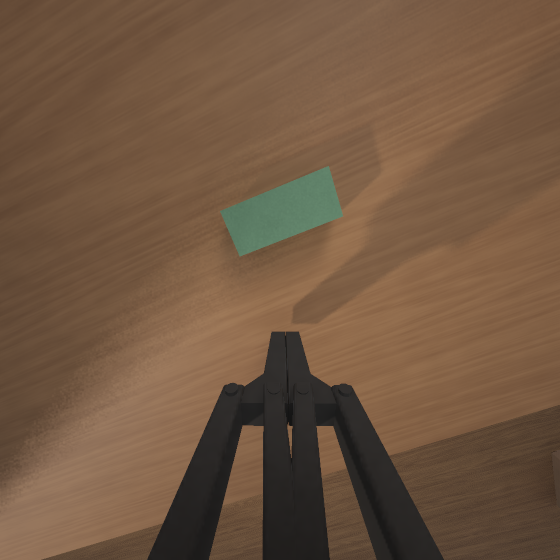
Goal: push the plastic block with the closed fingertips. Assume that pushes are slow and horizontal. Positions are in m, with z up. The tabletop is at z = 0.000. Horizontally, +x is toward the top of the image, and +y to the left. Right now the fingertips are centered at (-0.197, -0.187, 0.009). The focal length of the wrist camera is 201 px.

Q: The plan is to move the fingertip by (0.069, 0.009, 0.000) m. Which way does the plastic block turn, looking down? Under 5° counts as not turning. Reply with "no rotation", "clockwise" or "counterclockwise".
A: clockwise

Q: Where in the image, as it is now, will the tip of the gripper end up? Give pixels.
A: (266, 211)

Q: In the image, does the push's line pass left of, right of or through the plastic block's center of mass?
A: Left of it
